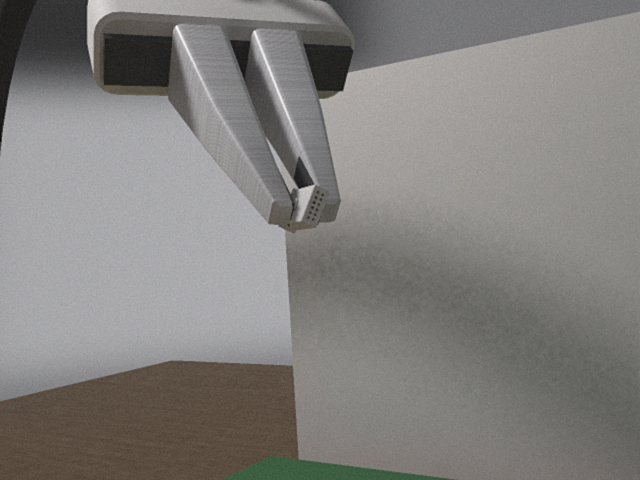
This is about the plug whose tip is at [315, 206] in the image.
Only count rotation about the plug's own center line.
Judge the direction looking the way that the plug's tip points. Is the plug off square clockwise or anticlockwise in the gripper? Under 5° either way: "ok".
Anticlockwise
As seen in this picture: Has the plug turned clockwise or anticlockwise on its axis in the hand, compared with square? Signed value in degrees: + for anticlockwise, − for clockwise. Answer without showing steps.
-26
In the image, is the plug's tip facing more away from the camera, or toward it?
Toward
